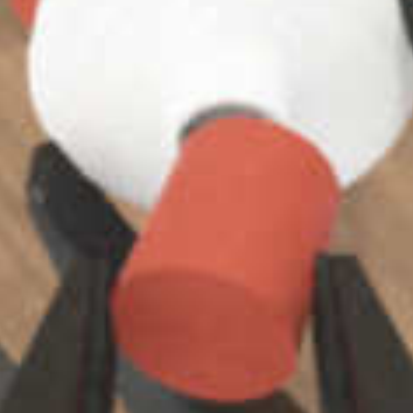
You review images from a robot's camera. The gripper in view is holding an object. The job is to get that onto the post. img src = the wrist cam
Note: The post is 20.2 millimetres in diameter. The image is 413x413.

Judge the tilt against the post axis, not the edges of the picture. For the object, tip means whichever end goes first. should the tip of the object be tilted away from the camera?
no
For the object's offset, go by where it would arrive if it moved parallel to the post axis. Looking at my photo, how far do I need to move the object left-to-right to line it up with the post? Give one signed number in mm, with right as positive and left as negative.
-4.2 mm
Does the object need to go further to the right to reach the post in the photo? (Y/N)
N
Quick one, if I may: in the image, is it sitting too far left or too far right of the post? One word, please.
right
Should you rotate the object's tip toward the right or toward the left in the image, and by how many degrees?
Toward the left, 16°
